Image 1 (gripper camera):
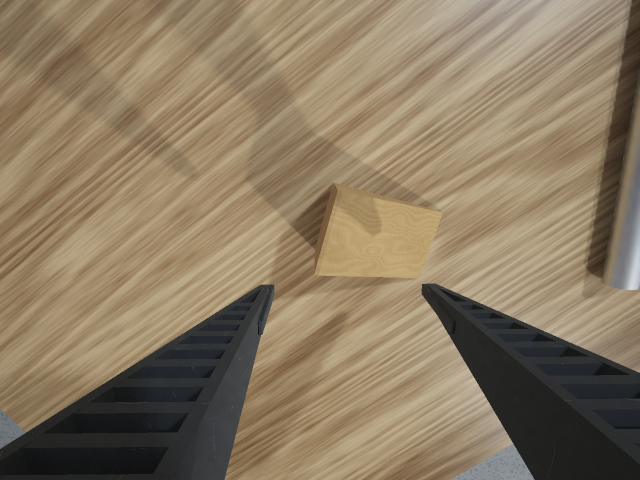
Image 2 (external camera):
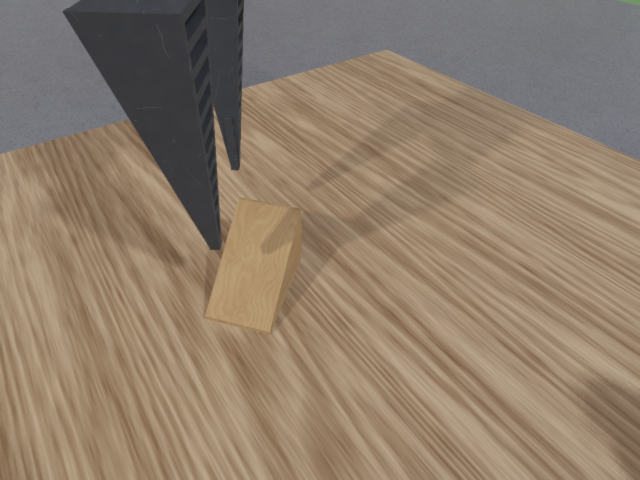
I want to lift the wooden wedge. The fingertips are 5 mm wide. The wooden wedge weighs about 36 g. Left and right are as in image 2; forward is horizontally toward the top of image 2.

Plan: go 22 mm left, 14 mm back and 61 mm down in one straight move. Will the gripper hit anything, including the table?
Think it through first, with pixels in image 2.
Path of the gripper's tip: (227, 202) to (203, 286)
Height above the table: 51 mm to -10 mm
After 56 mm, a finger hits the table at (191, 318).
Answer: Yes
